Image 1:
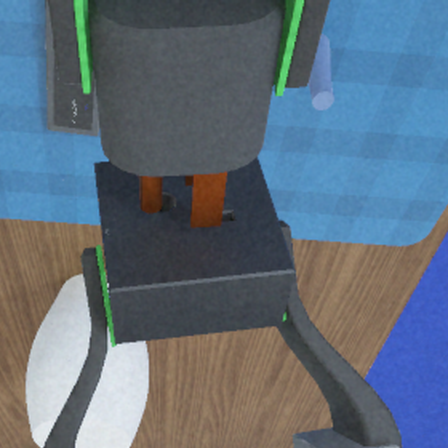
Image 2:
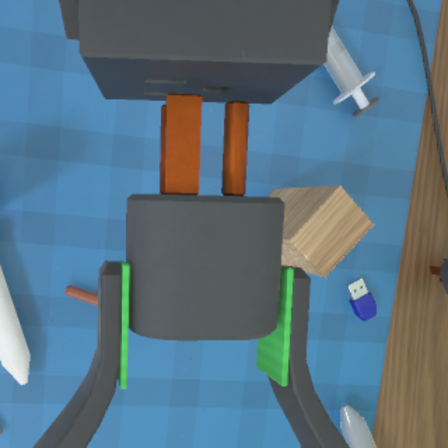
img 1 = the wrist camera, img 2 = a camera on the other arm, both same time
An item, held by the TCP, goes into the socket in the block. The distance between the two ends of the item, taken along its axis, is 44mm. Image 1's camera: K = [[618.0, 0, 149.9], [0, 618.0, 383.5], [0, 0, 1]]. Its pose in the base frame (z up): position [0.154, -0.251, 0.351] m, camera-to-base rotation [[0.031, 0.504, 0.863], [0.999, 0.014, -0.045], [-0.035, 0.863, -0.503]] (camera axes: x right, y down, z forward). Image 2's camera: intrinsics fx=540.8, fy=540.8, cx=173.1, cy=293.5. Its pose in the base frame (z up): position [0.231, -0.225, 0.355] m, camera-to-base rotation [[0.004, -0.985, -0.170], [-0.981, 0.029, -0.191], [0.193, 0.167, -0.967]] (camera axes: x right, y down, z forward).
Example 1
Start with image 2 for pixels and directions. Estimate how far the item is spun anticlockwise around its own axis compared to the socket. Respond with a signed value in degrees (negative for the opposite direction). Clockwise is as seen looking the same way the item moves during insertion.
-3.7
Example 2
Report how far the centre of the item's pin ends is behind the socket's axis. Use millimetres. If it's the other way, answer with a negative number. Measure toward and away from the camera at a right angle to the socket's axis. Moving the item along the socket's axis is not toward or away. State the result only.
-4.7
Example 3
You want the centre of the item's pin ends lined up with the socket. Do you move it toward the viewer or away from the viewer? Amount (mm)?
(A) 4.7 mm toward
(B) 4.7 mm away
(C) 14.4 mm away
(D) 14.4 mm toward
B
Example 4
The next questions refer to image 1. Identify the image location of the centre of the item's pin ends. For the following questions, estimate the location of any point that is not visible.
[178, 205]
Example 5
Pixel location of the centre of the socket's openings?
[188, 199]
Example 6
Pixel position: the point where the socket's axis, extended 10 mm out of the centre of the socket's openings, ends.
[190, 162]
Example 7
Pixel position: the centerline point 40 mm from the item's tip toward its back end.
[184, 13]
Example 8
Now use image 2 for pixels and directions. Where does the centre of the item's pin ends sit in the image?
[207, 101]
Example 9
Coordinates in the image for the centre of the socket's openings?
[189, 88]
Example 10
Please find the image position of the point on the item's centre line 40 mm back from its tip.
[199, 306]
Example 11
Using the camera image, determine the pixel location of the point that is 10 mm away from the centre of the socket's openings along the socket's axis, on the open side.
[188, 141]
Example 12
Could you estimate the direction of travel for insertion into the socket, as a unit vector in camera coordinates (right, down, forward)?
[0.02, -0.98, -0.18]
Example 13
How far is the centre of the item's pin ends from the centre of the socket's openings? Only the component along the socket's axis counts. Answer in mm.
3.0 mm
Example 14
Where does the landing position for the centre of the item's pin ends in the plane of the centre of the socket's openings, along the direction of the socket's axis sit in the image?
[207, 84]
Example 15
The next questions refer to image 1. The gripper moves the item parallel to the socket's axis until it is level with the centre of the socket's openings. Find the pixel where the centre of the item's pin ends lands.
[178, 216]
